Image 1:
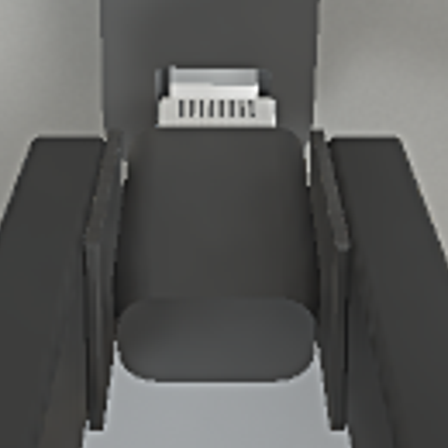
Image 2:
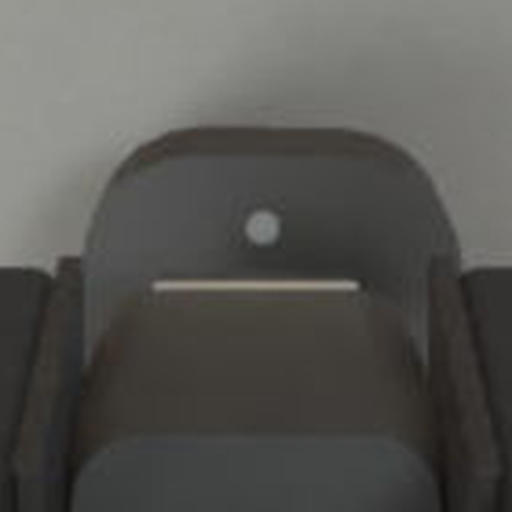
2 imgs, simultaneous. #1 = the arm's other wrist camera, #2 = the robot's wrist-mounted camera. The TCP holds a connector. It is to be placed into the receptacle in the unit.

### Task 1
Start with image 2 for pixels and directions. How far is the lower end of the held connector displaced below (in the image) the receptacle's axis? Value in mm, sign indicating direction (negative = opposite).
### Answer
-1
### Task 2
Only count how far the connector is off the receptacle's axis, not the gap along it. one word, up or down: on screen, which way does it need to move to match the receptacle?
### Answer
down
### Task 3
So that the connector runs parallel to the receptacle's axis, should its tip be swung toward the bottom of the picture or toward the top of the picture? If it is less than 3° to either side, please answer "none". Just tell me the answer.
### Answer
none
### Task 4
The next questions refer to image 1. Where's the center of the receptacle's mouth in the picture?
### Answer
[213, 96]
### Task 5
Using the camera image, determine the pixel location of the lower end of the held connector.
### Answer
[216, 124]
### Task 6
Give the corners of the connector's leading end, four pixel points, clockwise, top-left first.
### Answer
[159, 97], [273, 97], [272, 150], [160, 150]
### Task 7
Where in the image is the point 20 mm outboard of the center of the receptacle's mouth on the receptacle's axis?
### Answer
[213, 201]
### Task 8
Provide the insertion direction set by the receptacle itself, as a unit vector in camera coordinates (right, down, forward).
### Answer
[0.00, -0.37, 0.93]
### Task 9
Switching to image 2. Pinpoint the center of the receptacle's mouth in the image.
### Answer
[260, 328]
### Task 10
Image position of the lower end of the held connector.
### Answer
[255, 337]
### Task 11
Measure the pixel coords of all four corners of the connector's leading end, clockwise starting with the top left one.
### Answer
[153, 281], [358, 281], [358, 392], [153, 392]
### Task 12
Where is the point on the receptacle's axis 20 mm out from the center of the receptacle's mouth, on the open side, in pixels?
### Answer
[261, 423]
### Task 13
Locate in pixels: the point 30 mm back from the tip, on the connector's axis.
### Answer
[255, 502]
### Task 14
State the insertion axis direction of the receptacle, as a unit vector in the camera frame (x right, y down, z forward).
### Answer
[0.00, -0.04, 1.00]
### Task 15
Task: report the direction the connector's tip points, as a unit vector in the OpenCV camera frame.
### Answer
[0.00, -0.04, 1.00]
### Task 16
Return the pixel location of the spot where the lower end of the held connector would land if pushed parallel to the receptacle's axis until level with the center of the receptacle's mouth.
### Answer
[255, 317]
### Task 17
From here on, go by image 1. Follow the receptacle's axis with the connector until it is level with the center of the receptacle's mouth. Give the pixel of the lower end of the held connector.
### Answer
[216, 102]
